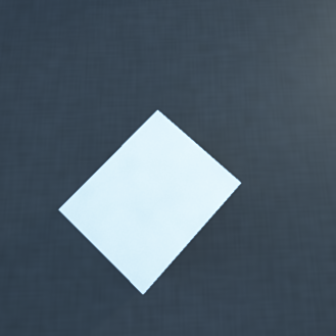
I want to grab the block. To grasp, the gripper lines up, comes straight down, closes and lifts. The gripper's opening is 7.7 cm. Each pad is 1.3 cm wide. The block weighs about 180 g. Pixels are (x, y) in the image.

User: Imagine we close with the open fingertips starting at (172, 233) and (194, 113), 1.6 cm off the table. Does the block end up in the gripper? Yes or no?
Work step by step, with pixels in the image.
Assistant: Way in: a finger hits the block at (177, 241).
Answer: No
